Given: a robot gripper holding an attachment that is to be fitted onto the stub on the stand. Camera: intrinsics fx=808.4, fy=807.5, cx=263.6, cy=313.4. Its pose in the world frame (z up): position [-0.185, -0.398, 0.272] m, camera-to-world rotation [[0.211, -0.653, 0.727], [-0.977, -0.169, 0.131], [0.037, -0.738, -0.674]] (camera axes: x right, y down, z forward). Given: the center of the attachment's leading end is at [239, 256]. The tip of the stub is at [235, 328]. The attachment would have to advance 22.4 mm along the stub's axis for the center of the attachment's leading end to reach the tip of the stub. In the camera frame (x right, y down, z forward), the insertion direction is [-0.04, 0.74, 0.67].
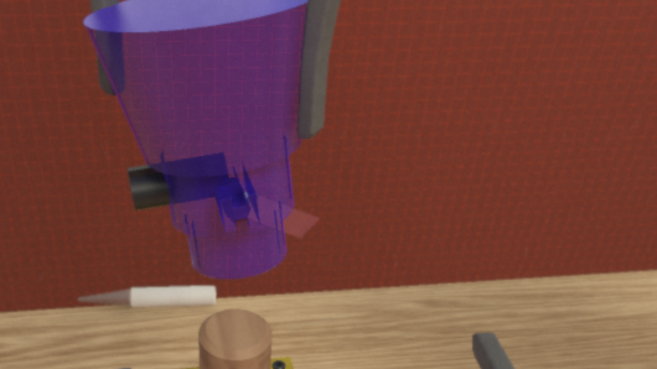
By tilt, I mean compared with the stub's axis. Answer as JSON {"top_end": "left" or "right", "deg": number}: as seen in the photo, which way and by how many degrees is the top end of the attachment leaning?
{"top_end": "left", "deg": 9}
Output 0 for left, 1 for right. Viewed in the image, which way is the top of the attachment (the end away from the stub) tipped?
0
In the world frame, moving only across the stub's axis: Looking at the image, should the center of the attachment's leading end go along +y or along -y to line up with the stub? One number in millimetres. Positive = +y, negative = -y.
0
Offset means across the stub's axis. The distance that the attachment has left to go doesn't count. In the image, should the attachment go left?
Yes
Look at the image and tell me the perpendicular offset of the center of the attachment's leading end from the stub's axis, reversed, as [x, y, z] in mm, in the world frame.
[-4.4, -0.3, 0.0]
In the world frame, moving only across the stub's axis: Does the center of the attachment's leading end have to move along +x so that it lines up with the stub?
no
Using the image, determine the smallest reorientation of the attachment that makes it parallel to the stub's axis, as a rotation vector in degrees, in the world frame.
[11, -10, 0]
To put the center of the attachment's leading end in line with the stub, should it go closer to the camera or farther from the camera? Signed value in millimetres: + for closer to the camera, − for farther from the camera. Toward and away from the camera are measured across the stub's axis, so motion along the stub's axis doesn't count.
4
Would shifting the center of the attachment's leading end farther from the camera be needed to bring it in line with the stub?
no
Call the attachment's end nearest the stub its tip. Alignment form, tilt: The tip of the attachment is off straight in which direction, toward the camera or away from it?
The tip is off straight by 12° toward the camera.
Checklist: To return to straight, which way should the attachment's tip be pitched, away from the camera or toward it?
The tip should be pitched 12° away from the camera.
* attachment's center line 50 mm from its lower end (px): [211, 68]
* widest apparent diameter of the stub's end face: 60 px
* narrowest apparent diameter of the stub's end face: 41 px
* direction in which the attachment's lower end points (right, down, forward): [0.11, 0.85, 0.51]
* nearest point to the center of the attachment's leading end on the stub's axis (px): [236, 267]
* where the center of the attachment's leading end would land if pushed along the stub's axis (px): [238, 318]
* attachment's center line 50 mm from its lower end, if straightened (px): [243, 82]
